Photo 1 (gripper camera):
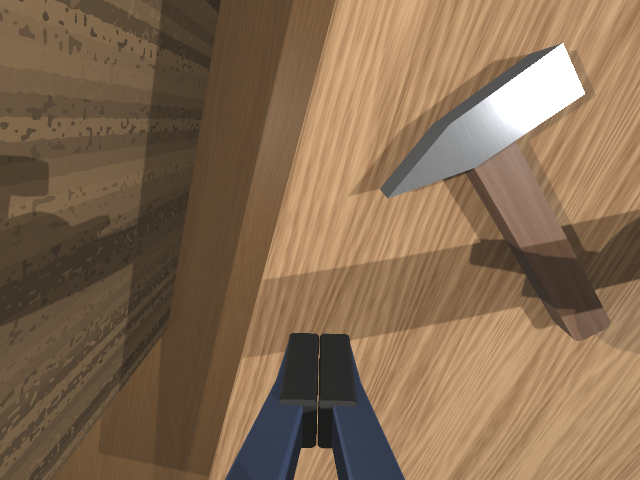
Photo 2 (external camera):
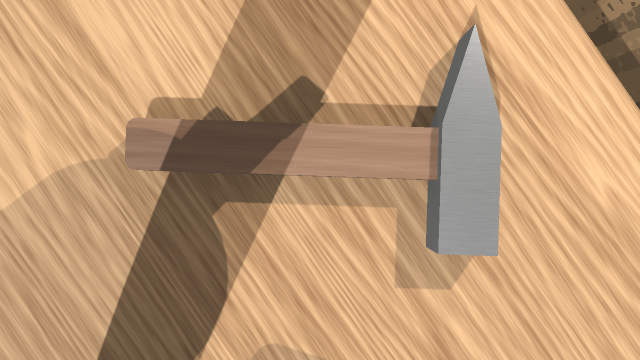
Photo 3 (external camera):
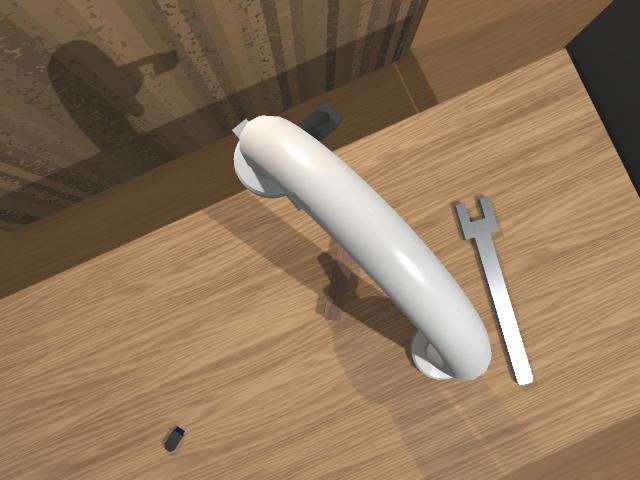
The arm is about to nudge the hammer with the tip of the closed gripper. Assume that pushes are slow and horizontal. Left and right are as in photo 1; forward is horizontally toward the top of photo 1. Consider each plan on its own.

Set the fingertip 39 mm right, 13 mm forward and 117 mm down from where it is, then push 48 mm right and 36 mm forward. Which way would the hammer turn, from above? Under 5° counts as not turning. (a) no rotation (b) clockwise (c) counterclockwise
b

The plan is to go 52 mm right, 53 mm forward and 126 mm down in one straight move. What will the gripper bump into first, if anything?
The hammer

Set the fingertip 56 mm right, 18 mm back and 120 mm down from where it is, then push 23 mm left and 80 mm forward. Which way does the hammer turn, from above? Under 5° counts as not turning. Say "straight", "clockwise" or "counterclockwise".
clockwise

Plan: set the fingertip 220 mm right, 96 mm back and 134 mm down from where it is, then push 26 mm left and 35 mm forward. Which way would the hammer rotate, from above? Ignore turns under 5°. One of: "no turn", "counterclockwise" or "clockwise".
no turn

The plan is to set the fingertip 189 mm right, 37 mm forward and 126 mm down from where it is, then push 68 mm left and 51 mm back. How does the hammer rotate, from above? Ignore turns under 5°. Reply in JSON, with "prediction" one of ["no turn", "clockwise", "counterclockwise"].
{"prediction": "clockwise"}

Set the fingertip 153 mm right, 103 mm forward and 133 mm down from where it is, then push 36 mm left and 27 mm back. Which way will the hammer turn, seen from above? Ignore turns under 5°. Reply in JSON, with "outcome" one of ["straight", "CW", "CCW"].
{"outcome": "straight"}
